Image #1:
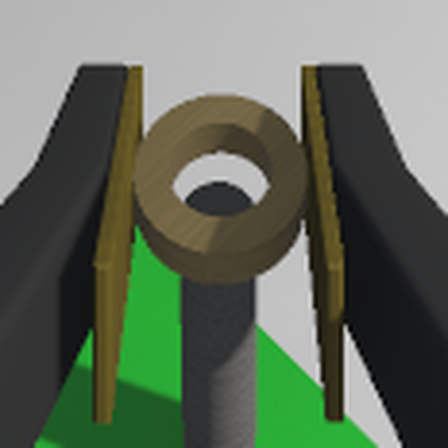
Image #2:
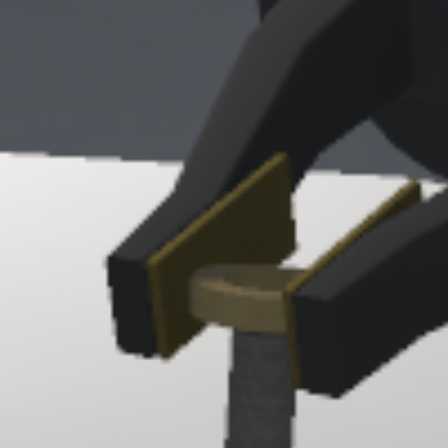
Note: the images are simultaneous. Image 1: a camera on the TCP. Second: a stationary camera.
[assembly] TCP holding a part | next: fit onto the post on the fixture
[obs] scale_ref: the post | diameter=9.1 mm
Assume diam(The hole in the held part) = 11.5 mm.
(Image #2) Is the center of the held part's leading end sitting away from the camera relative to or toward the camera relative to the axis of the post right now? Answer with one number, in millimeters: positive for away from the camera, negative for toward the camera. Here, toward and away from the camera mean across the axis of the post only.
-0.5

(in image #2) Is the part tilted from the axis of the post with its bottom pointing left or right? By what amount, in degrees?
0°

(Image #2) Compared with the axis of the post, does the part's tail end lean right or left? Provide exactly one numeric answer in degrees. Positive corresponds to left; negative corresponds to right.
0
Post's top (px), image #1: x=218, y=218
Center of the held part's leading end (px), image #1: x=220, y=199
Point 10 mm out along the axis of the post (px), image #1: x=218, y=151
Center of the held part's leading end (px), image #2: x=262, y=315
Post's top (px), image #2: x=266, y=329
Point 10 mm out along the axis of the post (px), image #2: x=271, y=255
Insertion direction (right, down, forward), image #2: [-0.06, 0.93, 0.37]
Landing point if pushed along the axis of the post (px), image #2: x=261, y=330
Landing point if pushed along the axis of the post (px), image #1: x=220, y=212

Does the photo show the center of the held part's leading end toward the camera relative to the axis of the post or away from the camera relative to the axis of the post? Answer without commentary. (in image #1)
Away

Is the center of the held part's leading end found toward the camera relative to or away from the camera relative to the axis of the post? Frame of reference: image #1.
Away

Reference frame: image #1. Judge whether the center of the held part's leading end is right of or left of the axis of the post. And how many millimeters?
Right, 0.3 mm
